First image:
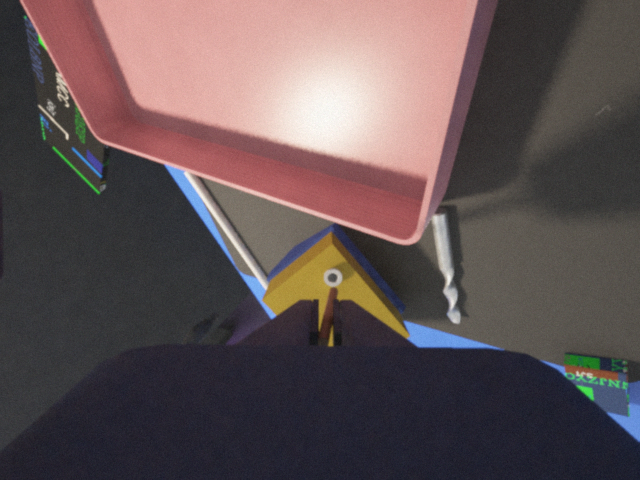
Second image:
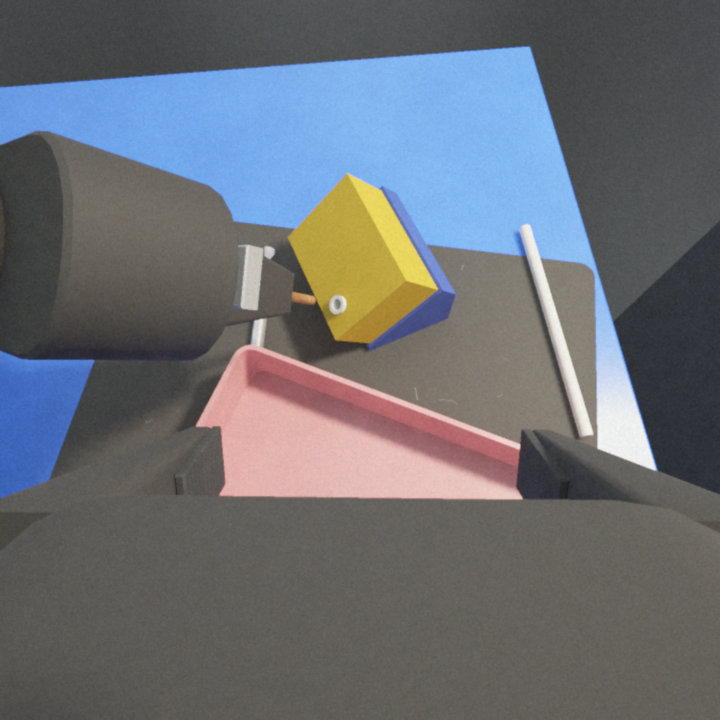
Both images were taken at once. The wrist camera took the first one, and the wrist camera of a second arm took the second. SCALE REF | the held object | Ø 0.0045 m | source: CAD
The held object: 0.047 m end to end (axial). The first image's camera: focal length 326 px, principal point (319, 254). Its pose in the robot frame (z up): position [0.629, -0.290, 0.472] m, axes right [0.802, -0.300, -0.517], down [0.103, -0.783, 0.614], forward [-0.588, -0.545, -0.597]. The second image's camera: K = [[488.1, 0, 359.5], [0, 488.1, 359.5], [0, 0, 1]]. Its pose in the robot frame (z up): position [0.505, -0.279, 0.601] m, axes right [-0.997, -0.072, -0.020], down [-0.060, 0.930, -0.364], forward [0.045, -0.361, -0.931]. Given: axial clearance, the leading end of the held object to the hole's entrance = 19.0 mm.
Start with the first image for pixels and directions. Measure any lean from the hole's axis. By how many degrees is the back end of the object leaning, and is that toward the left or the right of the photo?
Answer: 6°, toward the left.

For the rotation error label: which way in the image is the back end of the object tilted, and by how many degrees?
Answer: Left, 6°

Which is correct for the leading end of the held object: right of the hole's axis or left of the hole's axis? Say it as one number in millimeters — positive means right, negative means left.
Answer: 0.0

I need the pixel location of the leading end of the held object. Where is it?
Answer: (333, 291)

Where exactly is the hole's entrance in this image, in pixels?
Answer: (333, 277)

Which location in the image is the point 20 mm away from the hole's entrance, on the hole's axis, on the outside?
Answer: (333, 292)

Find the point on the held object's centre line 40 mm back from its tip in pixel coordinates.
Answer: (324, 333)

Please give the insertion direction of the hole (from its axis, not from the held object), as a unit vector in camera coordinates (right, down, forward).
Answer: [0.02, -0.28, 0.96]

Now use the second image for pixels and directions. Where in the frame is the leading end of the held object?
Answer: (311, 300)

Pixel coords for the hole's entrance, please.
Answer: (336, 304)

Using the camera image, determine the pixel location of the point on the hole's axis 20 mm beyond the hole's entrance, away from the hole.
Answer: (310, 300)

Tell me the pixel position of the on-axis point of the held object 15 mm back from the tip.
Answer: (292, 296)

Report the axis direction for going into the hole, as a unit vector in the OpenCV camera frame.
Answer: [0.61, 0.03, 0.79]

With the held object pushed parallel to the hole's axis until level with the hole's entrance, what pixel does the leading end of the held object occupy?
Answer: (336, 304)

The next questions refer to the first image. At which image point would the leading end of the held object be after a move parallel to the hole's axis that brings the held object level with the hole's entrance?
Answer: (333, 277)

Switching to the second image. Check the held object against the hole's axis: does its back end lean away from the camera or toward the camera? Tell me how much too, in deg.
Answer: toward, 6°

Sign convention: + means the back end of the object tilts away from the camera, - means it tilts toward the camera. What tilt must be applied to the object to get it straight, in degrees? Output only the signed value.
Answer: +6
